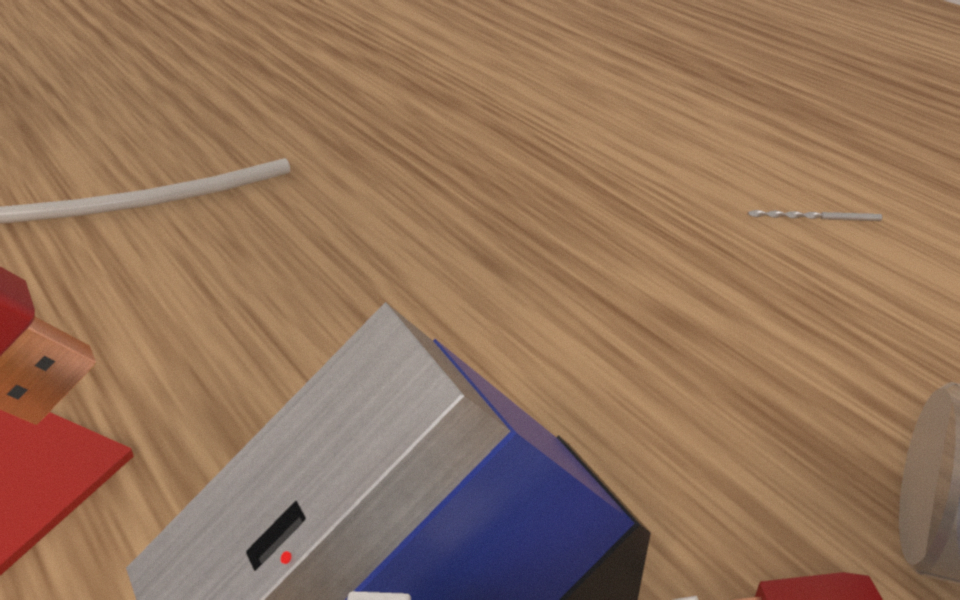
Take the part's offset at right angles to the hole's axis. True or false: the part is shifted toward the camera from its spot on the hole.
False
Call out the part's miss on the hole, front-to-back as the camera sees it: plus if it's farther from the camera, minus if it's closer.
+6.8 mm
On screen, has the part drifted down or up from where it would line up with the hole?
Up
